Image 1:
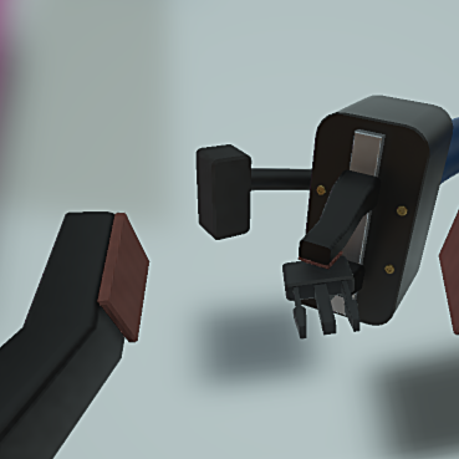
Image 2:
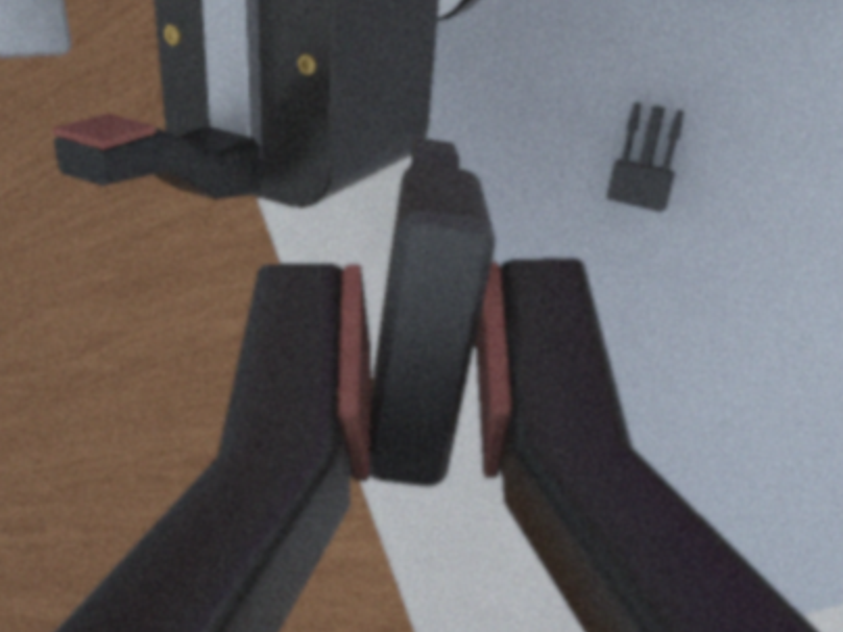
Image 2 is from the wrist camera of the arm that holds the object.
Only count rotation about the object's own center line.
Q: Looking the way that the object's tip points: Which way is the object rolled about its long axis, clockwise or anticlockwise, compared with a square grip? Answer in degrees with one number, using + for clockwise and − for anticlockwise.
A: 10
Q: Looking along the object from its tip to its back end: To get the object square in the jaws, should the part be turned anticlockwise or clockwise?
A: Clockwise
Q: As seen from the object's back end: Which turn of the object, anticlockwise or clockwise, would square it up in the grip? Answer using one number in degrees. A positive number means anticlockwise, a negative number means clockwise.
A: 10
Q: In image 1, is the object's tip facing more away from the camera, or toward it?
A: Toward
